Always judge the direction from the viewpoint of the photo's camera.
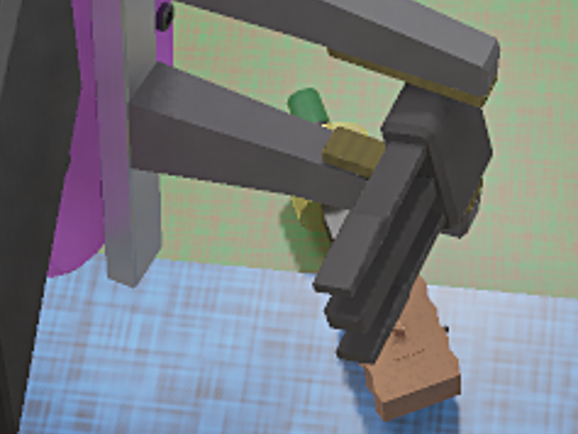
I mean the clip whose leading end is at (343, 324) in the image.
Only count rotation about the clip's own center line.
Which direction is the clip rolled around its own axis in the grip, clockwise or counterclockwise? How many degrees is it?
Counterclockwise, 17°
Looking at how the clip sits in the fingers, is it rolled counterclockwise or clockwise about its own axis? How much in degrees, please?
Counterclockwise, 17°
